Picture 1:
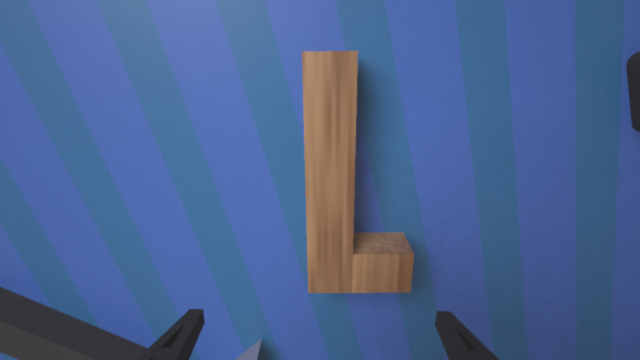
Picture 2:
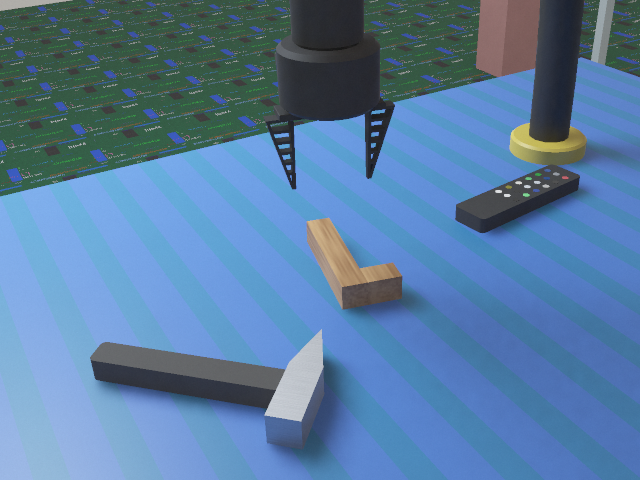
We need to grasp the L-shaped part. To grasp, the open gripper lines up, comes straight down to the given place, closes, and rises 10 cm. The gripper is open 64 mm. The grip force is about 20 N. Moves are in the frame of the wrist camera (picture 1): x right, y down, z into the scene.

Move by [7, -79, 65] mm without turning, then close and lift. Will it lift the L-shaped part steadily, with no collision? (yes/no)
yes

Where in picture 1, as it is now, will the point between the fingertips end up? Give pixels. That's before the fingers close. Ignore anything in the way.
[334, 92]

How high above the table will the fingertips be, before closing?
12 mm
